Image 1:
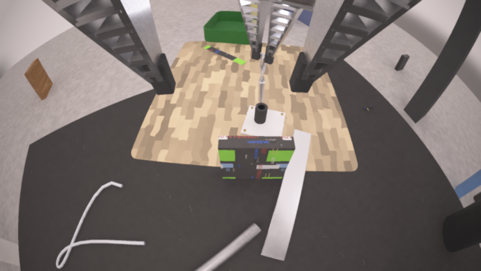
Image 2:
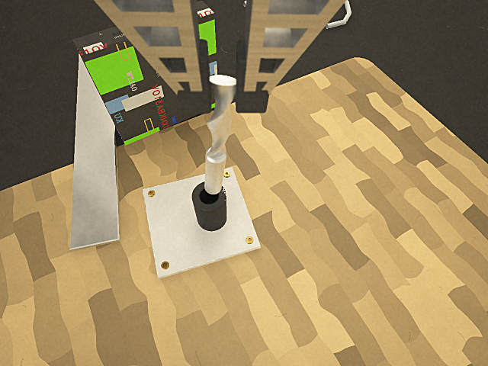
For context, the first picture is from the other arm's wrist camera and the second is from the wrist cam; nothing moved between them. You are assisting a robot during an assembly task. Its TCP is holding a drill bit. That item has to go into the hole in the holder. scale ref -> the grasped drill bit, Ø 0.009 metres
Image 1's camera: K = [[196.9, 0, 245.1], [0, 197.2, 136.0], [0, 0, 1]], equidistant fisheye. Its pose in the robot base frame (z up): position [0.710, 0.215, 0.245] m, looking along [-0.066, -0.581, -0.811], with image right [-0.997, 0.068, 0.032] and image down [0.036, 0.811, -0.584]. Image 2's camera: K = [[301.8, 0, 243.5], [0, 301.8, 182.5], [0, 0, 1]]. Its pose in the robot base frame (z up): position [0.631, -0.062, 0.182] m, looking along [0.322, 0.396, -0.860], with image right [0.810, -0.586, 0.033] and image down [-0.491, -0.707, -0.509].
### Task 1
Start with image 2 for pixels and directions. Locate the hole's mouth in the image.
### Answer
(209, 195)
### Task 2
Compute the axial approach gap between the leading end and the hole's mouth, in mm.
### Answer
10.0 mm
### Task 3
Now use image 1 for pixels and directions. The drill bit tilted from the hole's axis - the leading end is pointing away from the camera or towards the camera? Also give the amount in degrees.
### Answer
Towards, 6°
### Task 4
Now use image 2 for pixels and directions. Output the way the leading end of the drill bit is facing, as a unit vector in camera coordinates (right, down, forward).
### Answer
[-0.13, 0.44, 0.89]
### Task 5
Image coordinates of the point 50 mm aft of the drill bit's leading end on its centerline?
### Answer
(218, 131)
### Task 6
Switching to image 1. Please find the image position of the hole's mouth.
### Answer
(261, 106)
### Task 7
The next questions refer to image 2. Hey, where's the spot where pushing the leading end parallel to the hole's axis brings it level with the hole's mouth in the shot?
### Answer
(214, 196)
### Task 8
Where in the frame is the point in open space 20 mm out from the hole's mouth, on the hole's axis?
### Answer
(206, 176)
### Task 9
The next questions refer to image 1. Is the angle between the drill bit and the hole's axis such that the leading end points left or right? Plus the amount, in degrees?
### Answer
Right, 4°
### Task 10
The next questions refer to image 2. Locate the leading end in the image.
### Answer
(213, 187)
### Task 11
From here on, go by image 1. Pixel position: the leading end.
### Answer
(260, 101)
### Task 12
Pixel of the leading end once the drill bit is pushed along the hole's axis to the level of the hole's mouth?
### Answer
(260, 105)
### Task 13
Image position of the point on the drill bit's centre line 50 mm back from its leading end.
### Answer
(262, 71)
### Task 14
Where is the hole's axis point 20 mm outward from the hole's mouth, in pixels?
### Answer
(262, 97)
